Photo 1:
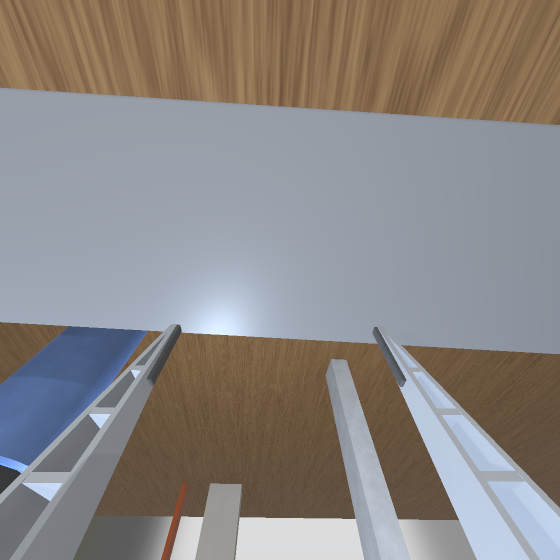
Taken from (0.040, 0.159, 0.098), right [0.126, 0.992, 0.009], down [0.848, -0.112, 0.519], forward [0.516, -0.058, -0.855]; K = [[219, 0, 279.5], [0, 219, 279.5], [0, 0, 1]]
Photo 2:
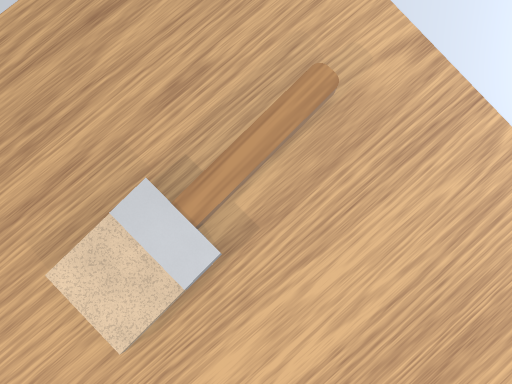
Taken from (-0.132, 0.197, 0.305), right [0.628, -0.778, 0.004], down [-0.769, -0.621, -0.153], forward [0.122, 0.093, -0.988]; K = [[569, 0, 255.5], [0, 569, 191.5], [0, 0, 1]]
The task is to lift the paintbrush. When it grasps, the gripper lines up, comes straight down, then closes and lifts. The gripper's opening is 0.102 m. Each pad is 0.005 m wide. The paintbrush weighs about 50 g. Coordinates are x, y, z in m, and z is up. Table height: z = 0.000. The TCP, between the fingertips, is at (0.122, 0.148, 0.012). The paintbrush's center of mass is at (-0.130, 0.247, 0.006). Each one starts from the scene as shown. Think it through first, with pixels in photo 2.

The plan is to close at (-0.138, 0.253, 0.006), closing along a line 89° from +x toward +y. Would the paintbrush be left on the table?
Open fingertips: (92, 161) and (237, 285)
Their height above the table: 0.006 m
Way in: clear.
The fingers overlap it by 0.007 m from their tips.
Width at the pads: 0.056 m
Once gripped, the pads press on it about 5° from head-on.
Weight: about 50 g
Center of mass: (182, 218), 0.008 m horizontally from the middle of where it's gripped
The pads can hold that.
Answer: No.

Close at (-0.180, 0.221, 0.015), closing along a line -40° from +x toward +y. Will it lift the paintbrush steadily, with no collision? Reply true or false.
Open fingertips: (54, 347) and (256, 306)
Their height above the table: 0.015 m
Way in: clear.
Between the pads: nothing. They close 0.003 m short of it.
Answer: false

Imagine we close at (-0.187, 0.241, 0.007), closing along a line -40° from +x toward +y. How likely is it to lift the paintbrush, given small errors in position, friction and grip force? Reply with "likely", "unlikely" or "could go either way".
Open fingertips: (21, 330) and (218, 290)
Their height above the table: 0.007 m
Way in: clear.
The fingers overlap it by 0.005 m from their tips.
They meet a corner or a slope.
That's too steep for friction to hold.
Answer: unlikely

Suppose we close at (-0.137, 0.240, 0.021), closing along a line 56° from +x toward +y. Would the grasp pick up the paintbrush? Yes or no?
Open fingertips: (153, 138) and (208, 333)
Their height above the table: 0.021 m
Way in: clear.
Between the pads: nothing. They close 0.008 m short of it.
Answer: No

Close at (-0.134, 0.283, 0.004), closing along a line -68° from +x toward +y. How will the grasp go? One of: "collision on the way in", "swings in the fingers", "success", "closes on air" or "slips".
Open fingertips: (36, 154) and (217, 208)
Their height above the table: 0.004 m
Way in: a finger hits the paintbrush at (217, 205).
Answer: collision on the way in
